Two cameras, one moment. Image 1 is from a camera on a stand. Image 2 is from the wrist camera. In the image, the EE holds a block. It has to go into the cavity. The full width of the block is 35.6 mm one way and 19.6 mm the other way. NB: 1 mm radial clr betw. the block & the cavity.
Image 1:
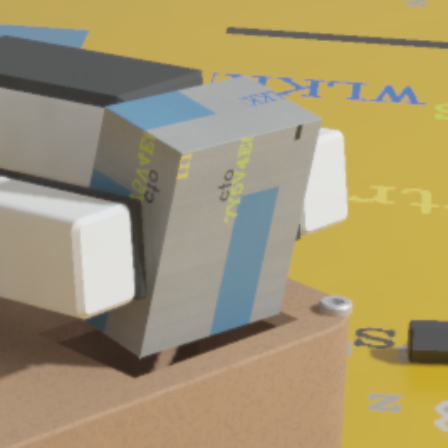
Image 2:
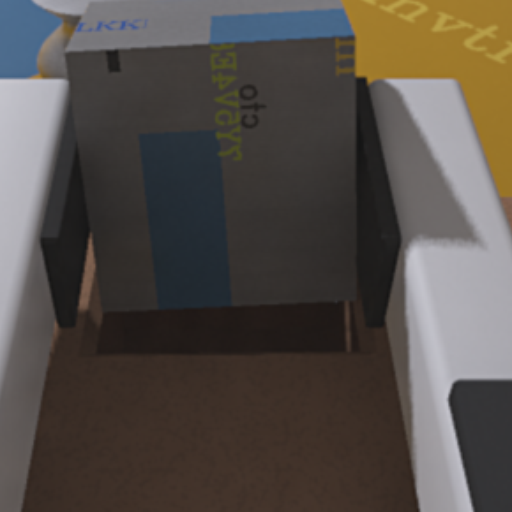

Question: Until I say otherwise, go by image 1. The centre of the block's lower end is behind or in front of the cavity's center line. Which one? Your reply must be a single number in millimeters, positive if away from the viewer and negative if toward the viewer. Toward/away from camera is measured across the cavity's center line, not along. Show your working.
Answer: Image 1: bottom at (173, 310), cavity at (169, 326)
Image 2: bottom at (228, 264), cavity at (227, 285)
Let g be the gap along the axis, d the offset away from image 1's camera, and s the offset to the right in image 1
s ≈ 0.6 mm
In image 1 it looks 2.8 mm out along the axis: 0.92 g + 0.39 d = 2.8
In image 2 it looks 3.1 mm out along the axis: 0.68 g - 0.5 d + 0.53 s = 3.1
Solving: g = 3.4 mm, d = -0.9 mm
Answer: -0.9
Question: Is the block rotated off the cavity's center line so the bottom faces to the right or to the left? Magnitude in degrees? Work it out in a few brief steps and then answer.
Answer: Bottom at (173, 310)
30 mm back along its center line: (205, 161)
If it were straight, that would be at (181, 153)
The difference has a component of 24.1 px to the right
At about 5.62 px/mm, that's 24.1 / 5.62 = 4.3 mm
Its top leans asin(4.3 / 30) = 8° that way, so its bottom points to the left
Answer: Left, 8°
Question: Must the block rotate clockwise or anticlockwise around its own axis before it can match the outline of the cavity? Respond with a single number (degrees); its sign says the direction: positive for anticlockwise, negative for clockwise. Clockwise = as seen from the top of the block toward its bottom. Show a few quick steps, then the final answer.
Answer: Across its bottom, its midline runs from (137, 286) to (211, 335)
Matched to the cavity, that would run from (137, 286) to (210, 335)
So it's rolled about 1° anticlockwise
Answer: -1
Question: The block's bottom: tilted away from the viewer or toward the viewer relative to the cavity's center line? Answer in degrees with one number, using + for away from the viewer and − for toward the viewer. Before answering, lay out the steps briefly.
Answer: If it were straight, the block would be seen about 68° from end-on
It's seen about 63° from end-on
Its top leans 68 - 63 = 5° toward the viewer, so its bottom points away from the viewer
Answer: 5
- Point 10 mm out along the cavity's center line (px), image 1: (172, 274)
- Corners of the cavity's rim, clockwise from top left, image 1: (52, 334), (201, 284), (284, 318), (135, 372)
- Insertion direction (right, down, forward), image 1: [-0.06, 0.97, 0.23]
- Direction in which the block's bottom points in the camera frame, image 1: [-0.21, 0.93, 0.30]
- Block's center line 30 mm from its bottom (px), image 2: (215, 82)
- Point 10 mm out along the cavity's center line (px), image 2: (226, 236)
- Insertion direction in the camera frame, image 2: [0.03, 0.86, 0.52]
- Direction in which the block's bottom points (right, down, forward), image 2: [0.06, 0.93, 0.37]
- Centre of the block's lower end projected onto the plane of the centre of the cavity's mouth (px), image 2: (229, 280)
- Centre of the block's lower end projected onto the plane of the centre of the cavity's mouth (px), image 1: (173, 328)
